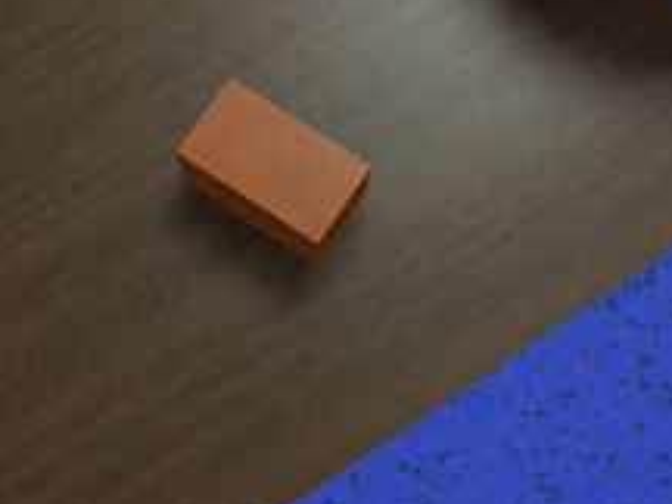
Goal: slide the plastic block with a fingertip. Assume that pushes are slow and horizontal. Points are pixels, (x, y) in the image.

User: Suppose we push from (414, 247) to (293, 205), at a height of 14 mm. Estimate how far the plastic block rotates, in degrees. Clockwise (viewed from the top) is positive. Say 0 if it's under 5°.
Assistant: 20
